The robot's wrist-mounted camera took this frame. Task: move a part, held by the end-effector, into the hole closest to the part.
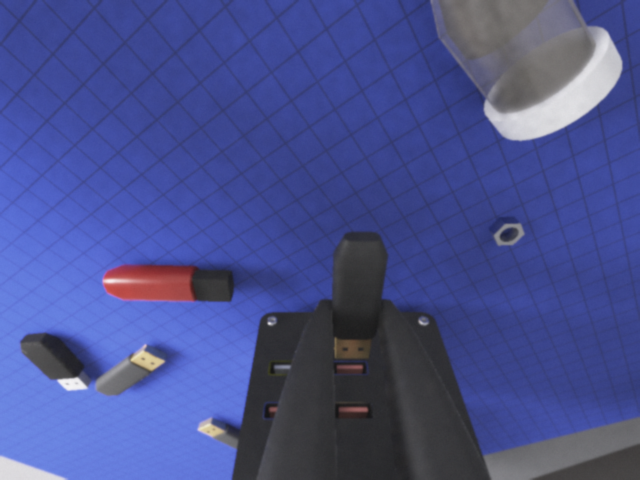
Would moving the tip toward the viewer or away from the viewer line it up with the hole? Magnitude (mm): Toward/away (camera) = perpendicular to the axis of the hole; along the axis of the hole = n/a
0.1 mm toward
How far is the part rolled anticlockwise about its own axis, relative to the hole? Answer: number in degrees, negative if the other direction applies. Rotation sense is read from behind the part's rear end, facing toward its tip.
0
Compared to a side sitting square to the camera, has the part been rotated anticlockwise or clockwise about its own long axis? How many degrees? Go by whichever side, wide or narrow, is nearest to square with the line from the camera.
9° anticlockwise
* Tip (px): (351, 353)
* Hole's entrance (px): (350, 367)
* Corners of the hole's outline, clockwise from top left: (332, 361), (366, 361), (367, 374), (333, 374)
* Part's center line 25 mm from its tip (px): (356, 305)
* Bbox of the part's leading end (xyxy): [334, 348, 369, 359]
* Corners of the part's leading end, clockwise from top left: (334, 348), (367, 348), (369, 359), (335, 359)
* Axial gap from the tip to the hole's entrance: 8.7 mm
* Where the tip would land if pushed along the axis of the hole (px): (350, 367)
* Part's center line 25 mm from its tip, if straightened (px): (356, 305)
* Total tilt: 0°
